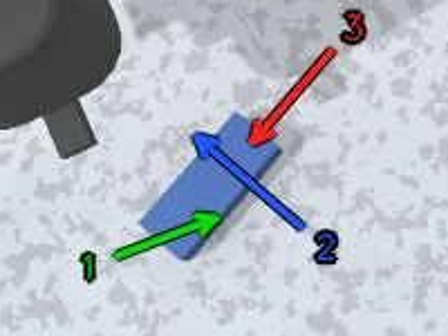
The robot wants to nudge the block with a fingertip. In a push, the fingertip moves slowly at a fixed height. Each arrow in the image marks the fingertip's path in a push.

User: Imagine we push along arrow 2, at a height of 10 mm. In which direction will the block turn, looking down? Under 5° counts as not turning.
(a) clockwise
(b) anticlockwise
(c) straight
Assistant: b
